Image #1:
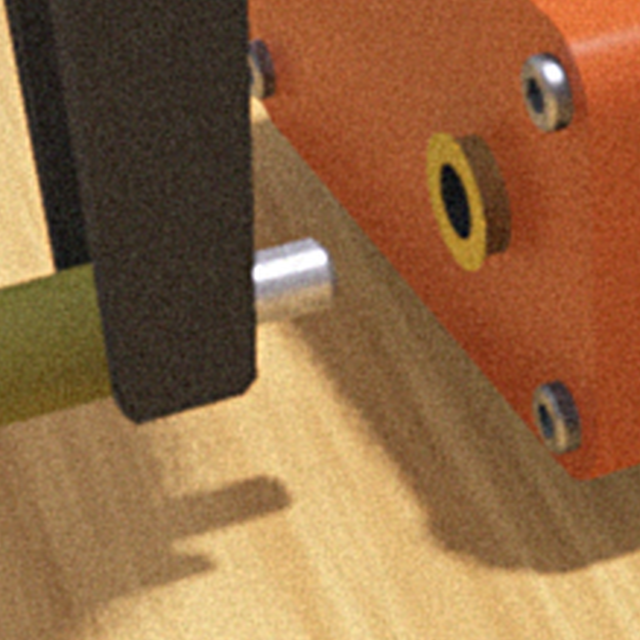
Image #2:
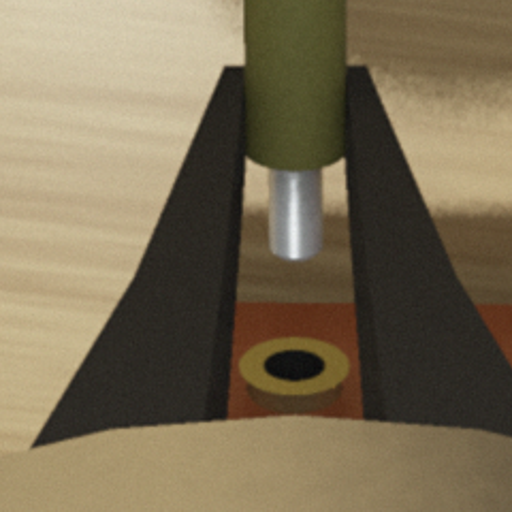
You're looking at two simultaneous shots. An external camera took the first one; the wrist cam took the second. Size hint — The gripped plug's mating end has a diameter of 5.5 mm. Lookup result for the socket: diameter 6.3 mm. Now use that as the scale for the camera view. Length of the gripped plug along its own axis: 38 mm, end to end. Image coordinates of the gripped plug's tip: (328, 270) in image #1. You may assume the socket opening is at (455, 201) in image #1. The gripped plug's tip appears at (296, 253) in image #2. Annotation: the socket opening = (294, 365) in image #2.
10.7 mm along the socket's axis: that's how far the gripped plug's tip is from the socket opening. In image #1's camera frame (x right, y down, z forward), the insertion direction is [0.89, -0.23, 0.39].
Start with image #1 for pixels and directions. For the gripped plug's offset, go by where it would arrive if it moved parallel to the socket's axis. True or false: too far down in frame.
True
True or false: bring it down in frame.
False
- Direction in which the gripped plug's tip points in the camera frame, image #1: [0.89, -0.23, 0.40]
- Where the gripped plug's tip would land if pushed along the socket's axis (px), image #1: (457, 236)
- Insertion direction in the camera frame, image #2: [0.00, 0.97, 0.25]
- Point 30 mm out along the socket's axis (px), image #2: (294, 83)
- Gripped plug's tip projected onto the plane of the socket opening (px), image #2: (296, 348)
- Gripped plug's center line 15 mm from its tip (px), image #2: (295, 113)
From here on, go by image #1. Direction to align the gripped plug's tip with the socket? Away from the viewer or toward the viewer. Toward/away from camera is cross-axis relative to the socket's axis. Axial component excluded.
Toward
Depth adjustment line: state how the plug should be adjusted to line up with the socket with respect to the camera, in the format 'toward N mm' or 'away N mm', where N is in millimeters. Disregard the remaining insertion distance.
toward 1.9 mm
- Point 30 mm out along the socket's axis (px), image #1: (80, 298)
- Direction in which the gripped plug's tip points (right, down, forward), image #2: [0.01, 0.97, 0.25]
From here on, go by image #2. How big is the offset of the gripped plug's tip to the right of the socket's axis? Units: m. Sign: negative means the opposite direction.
0.0002
